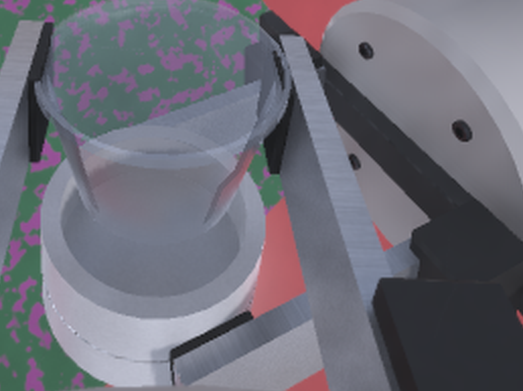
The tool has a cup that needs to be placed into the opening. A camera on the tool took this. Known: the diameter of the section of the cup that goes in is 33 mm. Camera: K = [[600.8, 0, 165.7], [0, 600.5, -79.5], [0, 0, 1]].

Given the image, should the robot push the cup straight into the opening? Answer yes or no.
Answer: Yes. It's lined up and straight, so push it straight in.
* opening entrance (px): (154, 206)
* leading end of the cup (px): (156, 174)
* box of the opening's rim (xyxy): [60, 137, 246, 296]
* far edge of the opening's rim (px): (159, 137)
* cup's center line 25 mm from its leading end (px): (161, 80)
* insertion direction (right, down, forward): [-0.06, 0.91, 0.41]
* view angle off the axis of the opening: 40.2 degrees
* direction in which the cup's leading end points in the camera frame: [-0.04, 0.91, 0.42]
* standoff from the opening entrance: 12.8 mm
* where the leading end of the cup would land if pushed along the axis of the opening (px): (153, 217)
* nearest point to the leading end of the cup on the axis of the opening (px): (157, 163)
